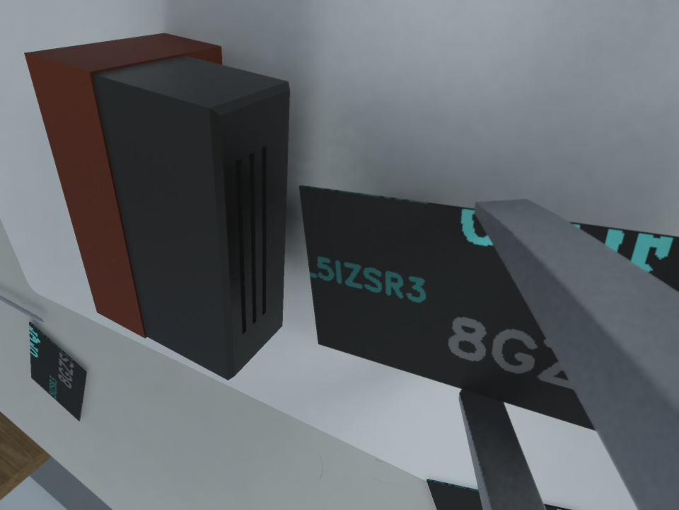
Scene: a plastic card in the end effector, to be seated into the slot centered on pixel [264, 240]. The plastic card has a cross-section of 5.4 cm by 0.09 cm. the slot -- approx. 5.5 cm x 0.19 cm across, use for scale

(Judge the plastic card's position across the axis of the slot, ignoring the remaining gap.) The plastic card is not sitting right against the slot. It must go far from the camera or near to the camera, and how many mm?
Near to the camera, by 11.0 mm.
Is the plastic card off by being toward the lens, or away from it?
Away from the lens, 11.0 mm.
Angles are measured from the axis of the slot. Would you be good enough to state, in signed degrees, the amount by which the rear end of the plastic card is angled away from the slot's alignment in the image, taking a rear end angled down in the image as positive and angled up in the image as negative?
-7.9°
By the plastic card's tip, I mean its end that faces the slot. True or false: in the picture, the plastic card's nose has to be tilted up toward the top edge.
True
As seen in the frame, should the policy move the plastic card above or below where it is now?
Above
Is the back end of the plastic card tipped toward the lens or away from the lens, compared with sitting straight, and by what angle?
Toward the lens, 7.2°
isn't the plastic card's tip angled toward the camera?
no
